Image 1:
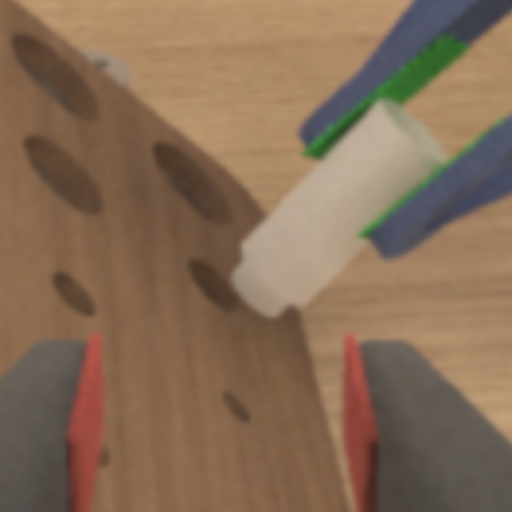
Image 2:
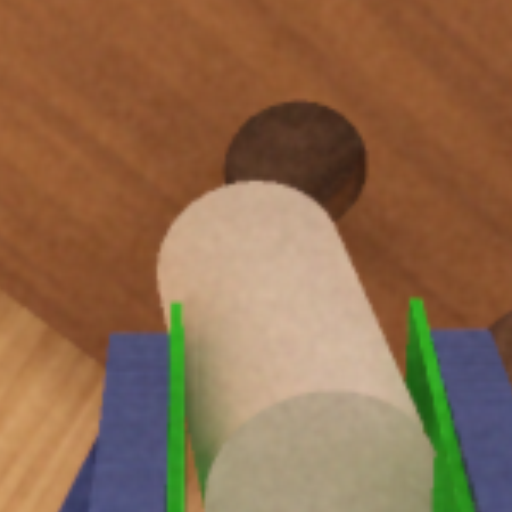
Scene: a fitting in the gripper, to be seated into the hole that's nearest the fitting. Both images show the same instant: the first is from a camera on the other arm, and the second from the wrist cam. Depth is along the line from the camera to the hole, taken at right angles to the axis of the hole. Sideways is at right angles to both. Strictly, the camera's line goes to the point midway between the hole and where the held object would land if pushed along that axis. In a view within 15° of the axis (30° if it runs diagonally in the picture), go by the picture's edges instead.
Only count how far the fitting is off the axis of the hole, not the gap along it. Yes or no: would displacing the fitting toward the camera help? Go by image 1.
Yes
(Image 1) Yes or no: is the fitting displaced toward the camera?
No
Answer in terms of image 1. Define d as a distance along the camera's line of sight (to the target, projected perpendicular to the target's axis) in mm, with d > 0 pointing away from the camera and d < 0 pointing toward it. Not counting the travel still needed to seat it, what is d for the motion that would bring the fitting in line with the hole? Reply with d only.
-3
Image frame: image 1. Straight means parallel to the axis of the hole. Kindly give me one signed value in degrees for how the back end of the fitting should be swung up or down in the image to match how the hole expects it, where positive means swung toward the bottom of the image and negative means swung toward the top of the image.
+3°
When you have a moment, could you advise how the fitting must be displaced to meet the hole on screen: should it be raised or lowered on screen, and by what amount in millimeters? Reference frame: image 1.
Raised, 6 mm
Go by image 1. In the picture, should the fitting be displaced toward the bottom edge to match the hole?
No
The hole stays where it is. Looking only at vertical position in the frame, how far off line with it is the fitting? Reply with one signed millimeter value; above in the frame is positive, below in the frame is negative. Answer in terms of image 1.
-6 mm
